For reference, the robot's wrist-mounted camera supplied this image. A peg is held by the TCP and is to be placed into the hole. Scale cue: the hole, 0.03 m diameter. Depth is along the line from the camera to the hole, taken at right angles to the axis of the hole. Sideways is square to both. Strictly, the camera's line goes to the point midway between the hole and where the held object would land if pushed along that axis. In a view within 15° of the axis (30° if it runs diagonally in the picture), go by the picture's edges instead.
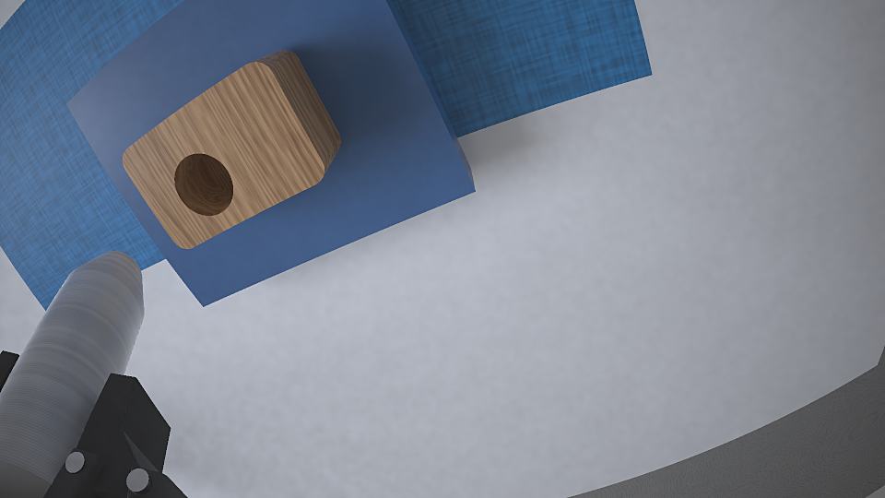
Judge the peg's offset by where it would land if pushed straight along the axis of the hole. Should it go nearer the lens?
Yes
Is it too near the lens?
No
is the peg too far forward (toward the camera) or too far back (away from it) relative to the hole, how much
too far back, 2 mm
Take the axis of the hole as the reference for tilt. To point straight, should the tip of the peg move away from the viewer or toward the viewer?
toward
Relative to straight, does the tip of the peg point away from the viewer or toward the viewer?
away
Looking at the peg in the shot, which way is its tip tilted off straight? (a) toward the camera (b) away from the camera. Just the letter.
b
